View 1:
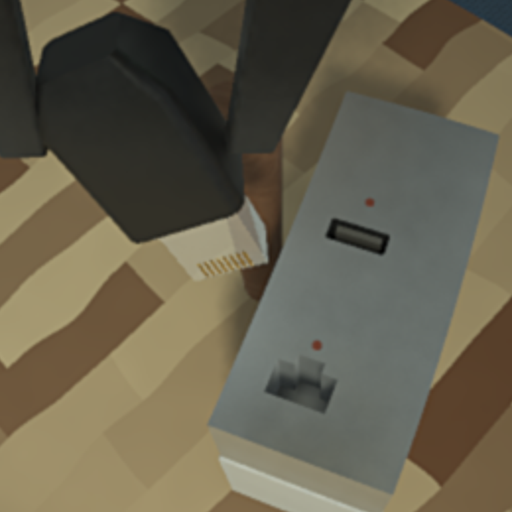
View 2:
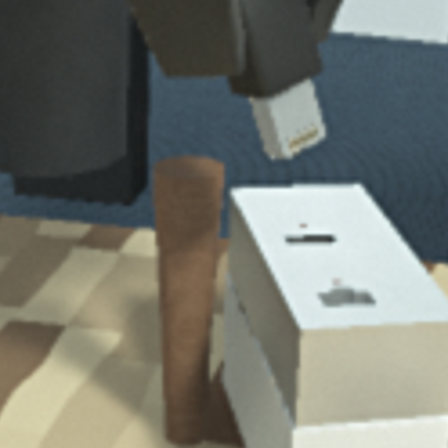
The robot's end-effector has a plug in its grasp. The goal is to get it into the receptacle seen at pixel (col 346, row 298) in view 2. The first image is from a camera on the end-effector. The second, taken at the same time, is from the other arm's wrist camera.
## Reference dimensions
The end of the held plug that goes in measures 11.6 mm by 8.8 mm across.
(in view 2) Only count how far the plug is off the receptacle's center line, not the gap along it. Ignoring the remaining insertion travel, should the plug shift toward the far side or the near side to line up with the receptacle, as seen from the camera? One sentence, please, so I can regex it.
It should shift toward the near side.
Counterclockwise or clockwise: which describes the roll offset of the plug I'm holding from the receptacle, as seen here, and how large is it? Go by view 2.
Counterclockwise, 25.6°.
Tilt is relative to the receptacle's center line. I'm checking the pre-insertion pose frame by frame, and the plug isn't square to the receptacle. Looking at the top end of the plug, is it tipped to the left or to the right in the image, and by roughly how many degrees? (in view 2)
To the left, about 17.6°
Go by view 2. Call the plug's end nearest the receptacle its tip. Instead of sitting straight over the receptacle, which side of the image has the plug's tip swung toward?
Right
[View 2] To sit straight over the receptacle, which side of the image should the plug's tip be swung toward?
Left
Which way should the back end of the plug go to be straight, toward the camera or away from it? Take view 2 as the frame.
Away from the camera, by 5.2°.
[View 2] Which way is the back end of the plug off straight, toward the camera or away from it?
Toward the camera, by 5.2°.
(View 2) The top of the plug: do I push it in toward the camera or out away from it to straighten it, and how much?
Out away from the camera, 5.2 degrees
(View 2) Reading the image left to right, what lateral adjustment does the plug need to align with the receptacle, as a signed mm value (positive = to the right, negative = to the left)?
+13.1 mm
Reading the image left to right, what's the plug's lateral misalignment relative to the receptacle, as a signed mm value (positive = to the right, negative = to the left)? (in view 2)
-13.1 mm
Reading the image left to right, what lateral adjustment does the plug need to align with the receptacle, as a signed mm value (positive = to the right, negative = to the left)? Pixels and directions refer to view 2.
+13.1 mm
